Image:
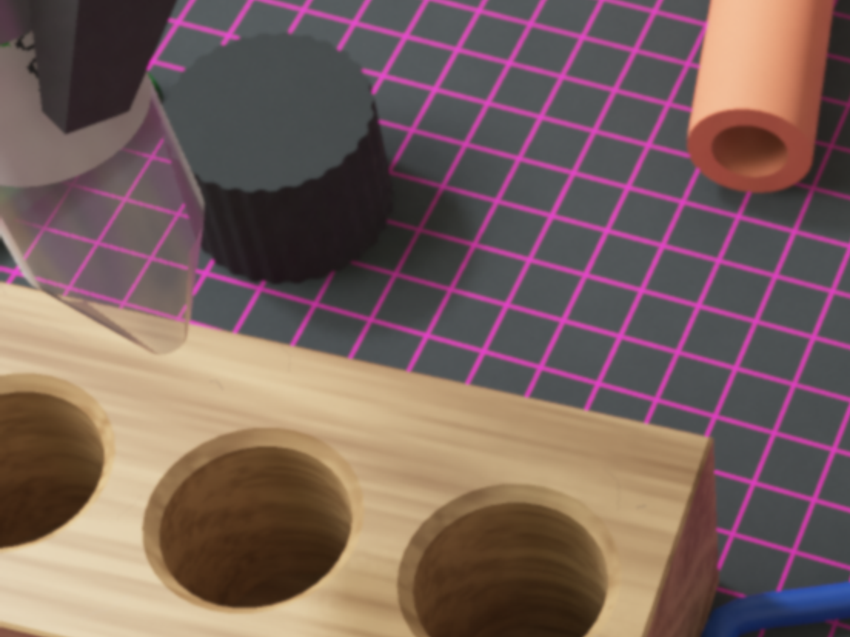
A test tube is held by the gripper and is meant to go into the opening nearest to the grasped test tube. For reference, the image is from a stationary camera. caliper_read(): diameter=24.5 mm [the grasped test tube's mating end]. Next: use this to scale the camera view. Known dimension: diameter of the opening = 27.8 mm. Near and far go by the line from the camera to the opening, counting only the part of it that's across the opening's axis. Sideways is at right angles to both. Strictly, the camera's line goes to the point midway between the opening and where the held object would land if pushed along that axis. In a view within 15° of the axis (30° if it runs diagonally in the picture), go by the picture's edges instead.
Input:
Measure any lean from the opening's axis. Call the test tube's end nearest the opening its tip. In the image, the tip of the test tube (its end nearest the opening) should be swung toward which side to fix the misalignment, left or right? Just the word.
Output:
left
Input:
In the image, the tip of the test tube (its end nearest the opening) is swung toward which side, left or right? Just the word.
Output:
right
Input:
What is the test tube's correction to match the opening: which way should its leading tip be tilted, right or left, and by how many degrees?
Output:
Left, 5 degrees
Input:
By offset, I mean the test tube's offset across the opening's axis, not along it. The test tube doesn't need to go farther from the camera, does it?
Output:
No, it doesn't.
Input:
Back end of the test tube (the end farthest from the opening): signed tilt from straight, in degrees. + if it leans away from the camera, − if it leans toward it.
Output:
5°
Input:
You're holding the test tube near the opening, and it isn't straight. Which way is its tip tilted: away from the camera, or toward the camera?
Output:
toward
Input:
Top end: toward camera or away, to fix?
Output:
toward
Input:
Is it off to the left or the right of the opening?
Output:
left
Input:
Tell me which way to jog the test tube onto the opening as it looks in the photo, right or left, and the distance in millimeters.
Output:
Right, 3.2 millimeters
